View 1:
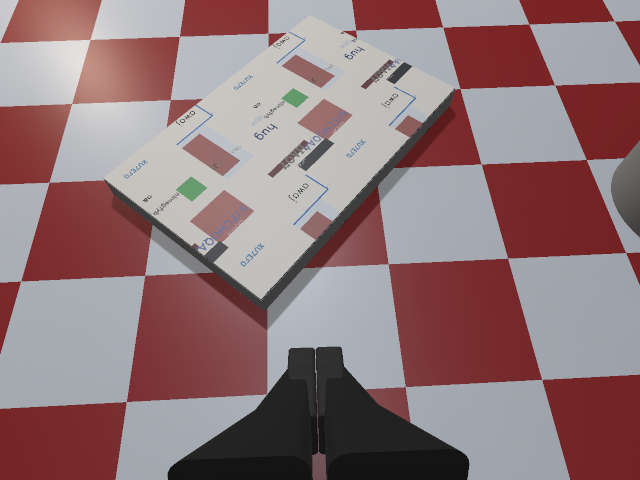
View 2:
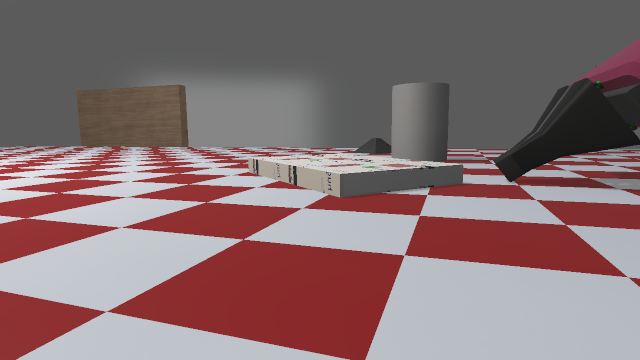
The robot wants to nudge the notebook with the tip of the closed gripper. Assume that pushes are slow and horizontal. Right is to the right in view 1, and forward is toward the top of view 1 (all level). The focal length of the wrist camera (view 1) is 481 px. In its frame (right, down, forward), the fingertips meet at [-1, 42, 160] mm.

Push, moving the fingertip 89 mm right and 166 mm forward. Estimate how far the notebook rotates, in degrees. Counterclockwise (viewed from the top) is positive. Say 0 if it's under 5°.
0

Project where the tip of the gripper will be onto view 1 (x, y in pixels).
[492, 37]
